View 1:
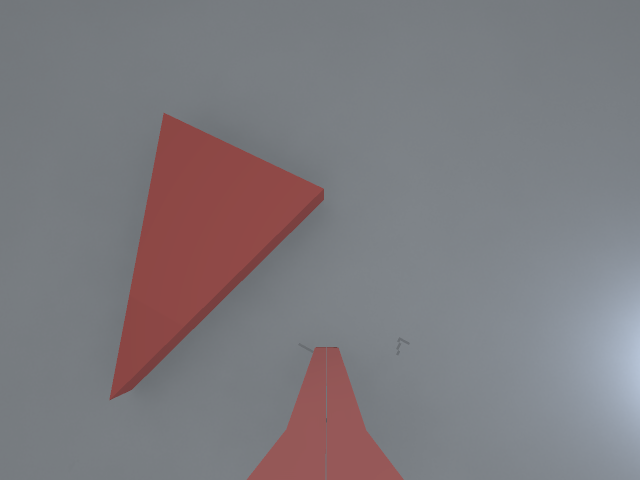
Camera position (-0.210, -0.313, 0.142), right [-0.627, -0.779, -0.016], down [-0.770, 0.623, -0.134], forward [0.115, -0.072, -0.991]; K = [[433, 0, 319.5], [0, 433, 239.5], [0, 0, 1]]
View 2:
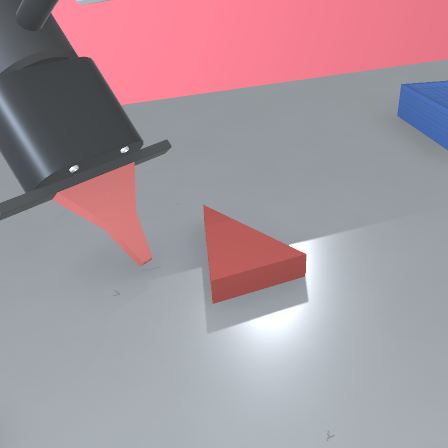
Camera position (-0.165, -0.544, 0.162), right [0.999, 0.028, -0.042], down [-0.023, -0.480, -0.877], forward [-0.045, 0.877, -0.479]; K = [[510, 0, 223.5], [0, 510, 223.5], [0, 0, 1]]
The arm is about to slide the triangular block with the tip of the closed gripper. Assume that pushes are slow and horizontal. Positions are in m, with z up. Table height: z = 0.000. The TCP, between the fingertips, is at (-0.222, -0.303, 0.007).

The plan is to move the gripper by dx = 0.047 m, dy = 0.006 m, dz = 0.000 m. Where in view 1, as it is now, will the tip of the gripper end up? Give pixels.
(220, 245)

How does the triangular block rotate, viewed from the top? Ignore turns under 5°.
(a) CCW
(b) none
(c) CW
b
